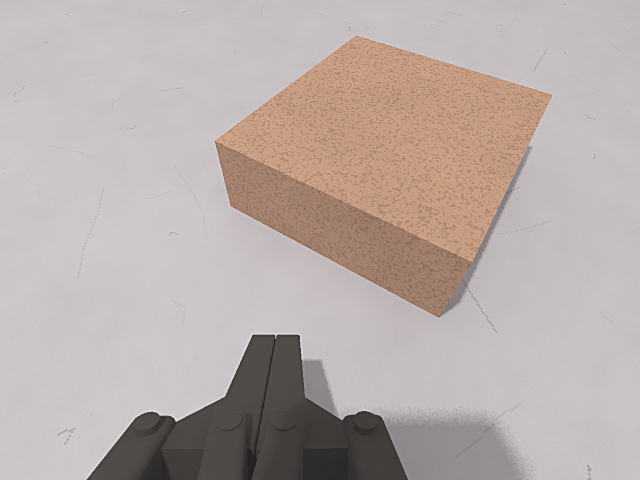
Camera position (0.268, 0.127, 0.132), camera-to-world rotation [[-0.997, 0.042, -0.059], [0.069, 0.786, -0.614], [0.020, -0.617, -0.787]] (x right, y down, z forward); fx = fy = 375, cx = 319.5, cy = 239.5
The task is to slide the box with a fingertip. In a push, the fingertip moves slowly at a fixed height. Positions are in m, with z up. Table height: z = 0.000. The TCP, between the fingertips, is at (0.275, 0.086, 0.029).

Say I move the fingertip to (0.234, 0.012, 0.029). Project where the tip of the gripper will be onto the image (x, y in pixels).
(377, 171)

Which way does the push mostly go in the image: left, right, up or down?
up

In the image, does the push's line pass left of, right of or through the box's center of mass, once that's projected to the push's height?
Through it

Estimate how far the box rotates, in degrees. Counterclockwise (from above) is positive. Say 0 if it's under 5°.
0
